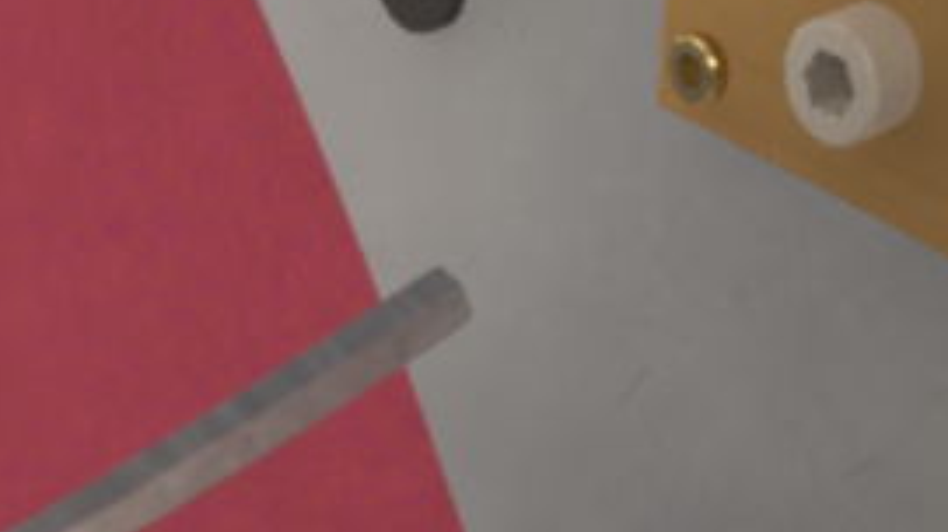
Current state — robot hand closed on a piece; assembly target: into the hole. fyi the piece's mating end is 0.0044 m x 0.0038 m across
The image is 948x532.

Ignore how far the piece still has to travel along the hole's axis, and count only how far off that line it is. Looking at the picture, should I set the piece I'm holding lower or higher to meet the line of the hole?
higher
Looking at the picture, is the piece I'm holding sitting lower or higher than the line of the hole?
lower
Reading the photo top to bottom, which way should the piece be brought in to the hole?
Toward the top
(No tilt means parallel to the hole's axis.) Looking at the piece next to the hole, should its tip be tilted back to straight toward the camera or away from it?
Its tip should be tilted back away from the camera.
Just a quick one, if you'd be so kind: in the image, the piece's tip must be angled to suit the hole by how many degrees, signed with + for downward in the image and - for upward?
+12.1°
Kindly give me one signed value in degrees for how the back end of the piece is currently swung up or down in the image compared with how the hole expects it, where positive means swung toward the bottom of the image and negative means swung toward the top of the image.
+12.1°
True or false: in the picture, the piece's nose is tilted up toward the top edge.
True
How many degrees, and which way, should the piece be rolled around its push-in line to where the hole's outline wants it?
9.9° counterclockwise.
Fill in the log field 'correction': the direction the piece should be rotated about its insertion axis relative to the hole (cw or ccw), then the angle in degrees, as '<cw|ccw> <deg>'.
ccw 9.9
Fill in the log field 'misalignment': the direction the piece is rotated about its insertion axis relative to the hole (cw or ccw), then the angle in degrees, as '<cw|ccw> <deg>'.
cw 9.9
